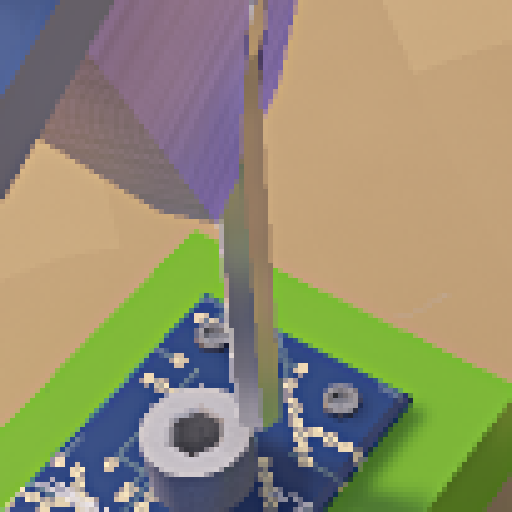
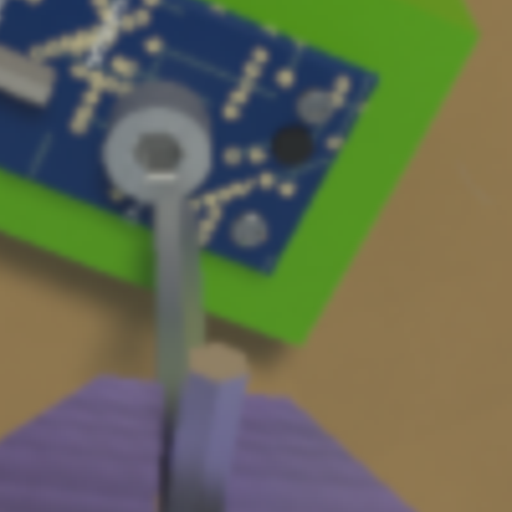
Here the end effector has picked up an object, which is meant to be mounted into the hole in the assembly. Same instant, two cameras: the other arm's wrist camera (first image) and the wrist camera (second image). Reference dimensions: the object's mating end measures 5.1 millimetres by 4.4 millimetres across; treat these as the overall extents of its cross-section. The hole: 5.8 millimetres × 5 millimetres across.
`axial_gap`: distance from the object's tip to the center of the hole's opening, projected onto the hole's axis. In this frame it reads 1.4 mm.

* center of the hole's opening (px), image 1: (195, 430)
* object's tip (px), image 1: (258, 413)
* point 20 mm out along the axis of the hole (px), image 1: (169, 304)
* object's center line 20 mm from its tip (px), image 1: (247, 282)
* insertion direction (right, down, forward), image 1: [0.01, 0.66, 0.75]
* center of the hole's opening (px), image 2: (157, 155)
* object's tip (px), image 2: (175, 212)
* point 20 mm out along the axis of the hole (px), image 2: (154, 248)
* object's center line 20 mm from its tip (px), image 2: (179, 318)
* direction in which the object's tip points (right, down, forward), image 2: [-0.02, -0.39, 0.92]
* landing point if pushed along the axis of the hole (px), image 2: (175, 206)
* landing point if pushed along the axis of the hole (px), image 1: (259, 422)
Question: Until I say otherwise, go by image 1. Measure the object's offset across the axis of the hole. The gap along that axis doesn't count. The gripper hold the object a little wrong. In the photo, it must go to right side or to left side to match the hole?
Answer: Left side
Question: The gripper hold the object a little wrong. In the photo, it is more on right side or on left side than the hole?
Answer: Right side
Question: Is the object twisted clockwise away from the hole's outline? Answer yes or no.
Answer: No
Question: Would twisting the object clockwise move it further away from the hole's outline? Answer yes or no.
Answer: No
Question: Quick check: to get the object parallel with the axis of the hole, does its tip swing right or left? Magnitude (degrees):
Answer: 3° right
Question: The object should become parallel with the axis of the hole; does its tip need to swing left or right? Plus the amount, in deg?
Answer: 3° right
